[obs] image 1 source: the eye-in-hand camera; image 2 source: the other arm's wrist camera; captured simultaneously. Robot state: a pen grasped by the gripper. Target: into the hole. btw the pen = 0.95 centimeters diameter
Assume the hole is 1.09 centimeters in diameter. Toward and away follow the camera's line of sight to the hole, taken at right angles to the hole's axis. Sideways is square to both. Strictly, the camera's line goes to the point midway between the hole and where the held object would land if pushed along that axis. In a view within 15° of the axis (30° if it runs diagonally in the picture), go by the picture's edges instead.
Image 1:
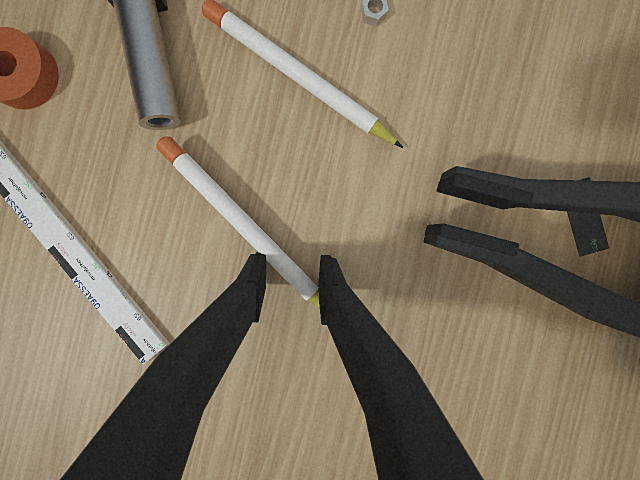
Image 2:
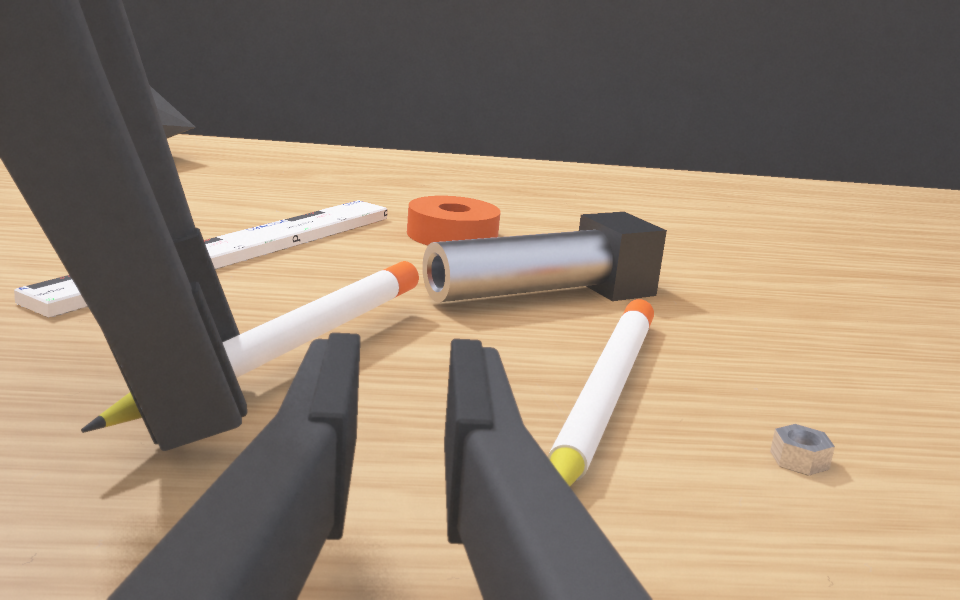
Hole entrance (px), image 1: [159, 122]
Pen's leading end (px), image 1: [162, 141]
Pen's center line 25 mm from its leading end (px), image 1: [197, 176]
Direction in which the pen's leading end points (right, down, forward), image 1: [-0.70, -0.72, -0.02]
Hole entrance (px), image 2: [435, 272]
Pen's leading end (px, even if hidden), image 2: [407, 274]
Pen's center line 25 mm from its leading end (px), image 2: [364, 295]
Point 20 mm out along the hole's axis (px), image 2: [380, 277]
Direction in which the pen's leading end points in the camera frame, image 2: [0.46, -0.27, 0.84]
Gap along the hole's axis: 0.99 cm
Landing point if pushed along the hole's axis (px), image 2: [435, 272]
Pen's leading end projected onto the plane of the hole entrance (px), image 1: [158, 123]
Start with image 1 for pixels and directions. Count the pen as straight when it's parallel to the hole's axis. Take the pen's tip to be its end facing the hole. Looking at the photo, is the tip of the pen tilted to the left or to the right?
To the left.
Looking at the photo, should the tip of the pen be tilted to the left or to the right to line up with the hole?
To the right.
